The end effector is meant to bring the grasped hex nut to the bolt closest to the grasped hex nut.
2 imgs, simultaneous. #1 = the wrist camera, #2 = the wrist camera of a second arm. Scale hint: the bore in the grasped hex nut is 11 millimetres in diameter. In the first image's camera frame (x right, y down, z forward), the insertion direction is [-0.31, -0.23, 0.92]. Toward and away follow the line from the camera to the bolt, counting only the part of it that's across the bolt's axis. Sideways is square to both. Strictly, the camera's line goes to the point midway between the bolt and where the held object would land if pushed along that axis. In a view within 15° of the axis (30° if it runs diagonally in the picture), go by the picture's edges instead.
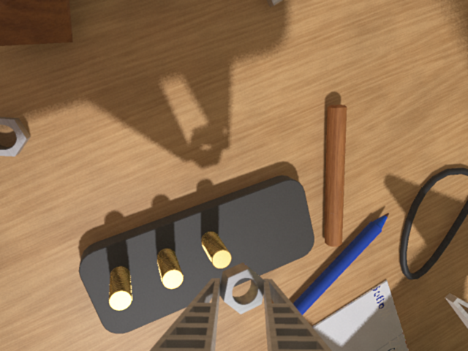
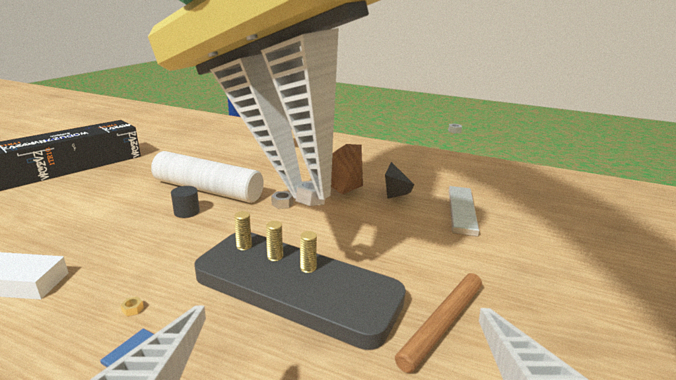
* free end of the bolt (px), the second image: (308, 234)
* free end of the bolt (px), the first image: (221, 259)
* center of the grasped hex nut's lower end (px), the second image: (309, 200)
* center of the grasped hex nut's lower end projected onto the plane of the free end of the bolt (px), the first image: (223, 259)
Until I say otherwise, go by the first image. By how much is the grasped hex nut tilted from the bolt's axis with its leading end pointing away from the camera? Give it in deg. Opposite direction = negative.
8
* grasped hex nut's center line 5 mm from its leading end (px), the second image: (310, 191)
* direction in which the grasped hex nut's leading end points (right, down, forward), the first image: [-0.31, -0.07, 0.95]
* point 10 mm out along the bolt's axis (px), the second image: (308, 220)
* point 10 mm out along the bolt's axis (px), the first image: (227, 269)
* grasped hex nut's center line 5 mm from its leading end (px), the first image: (242, 288)
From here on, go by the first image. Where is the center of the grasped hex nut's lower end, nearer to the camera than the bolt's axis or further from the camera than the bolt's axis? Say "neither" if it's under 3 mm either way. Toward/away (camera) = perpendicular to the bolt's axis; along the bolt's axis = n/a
neither
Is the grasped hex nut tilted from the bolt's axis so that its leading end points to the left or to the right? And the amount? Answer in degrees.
5° left
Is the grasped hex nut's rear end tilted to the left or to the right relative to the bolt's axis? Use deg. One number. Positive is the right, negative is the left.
5
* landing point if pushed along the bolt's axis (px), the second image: (309, 235)
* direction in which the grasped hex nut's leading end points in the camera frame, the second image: [-0.15, 0.93, 0.32]
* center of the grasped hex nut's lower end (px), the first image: (238, 283)
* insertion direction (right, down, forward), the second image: [-0.04, 0.90, 0.44]
